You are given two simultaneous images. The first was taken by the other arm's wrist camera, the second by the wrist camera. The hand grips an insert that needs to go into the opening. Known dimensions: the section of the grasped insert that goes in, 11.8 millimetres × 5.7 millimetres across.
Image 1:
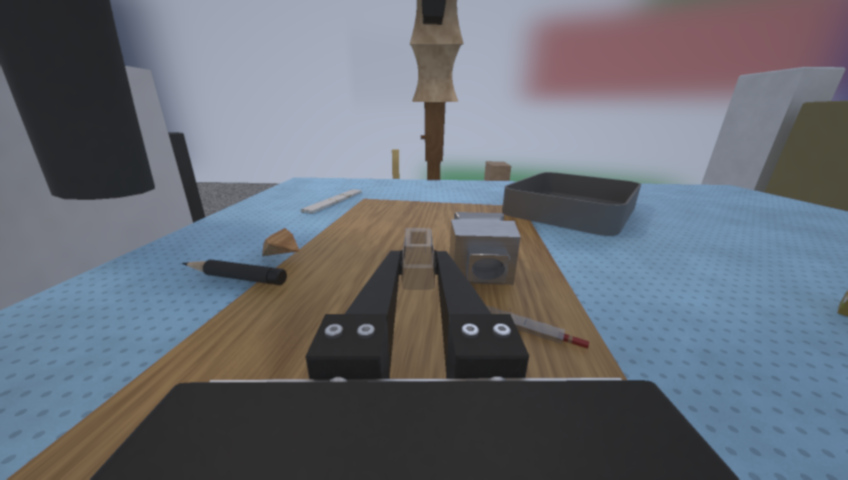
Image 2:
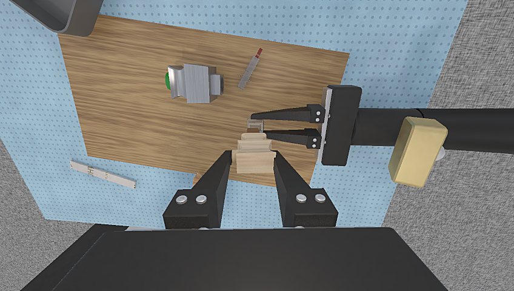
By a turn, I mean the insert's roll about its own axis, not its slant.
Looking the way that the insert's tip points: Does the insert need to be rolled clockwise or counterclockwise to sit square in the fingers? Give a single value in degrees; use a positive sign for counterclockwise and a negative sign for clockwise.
0
